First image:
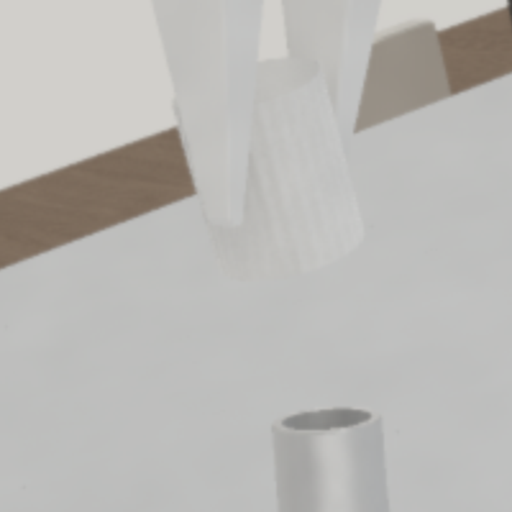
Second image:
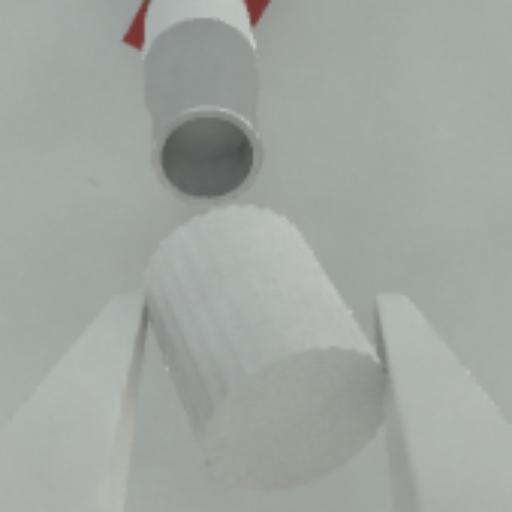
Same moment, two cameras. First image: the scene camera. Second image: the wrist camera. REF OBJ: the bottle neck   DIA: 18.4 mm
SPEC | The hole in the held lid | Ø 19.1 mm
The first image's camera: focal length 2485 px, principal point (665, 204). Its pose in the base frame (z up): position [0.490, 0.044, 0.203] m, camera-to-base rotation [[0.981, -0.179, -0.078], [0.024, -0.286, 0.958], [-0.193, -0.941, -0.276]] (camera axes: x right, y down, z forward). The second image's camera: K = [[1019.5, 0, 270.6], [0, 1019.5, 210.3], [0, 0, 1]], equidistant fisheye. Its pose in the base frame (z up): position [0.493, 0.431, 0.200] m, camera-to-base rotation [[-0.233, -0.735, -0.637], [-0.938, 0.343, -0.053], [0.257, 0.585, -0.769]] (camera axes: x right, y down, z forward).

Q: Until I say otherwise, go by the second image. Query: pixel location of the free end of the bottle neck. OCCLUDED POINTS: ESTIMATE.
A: (207, 158)
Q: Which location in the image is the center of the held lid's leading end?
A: (225, 277)
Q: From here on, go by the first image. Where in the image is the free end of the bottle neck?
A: (326, 419)
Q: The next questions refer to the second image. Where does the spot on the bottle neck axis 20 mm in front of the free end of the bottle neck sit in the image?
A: (212, 223)
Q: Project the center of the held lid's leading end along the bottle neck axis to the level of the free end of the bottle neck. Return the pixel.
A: (215, 176)
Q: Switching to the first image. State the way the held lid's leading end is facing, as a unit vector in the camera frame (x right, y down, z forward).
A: [0.19, 0.91, 0.36]
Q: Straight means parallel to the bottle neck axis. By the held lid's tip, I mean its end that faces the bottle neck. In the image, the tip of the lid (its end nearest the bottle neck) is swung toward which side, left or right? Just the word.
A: right
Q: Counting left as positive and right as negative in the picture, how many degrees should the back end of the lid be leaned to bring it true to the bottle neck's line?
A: -10°
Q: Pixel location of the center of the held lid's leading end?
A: (291, 249)
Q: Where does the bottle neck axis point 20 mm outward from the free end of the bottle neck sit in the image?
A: (318, 301)
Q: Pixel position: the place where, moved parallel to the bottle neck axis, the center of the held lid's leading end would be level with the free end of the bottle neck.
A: (304, 420)
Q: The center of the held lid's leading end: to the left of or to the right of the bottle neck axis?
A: Left
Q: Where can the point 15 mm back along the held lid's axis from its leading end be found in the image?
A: (268, 166)
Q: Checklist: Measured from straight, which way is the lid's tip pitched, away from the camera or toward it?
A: The tip is pitched 11° away from the camera.
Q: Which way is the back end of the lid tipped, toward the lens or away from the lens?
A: Toward the lens
